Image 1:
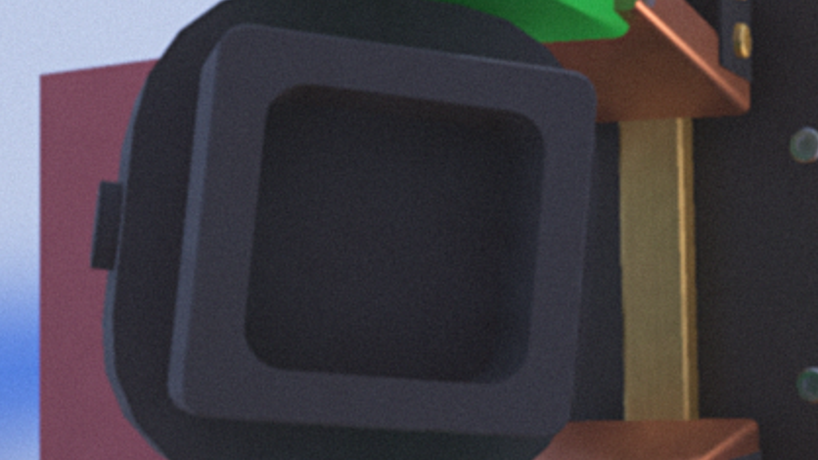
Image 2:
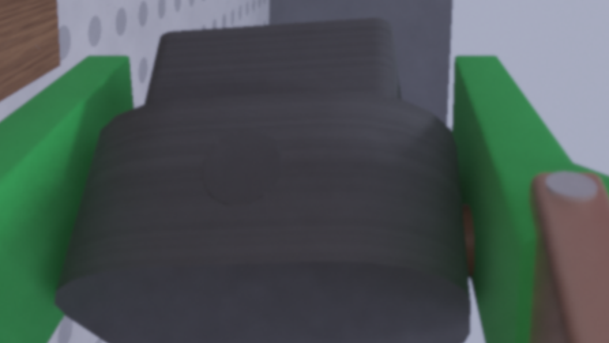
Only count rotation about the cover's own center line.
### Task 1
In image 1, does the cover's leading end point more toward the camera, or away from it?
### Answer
toward

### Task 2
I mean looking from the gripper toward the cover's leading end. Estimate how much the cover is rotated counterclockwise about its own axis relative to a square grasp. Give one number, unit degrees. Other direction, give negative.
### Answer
6.1
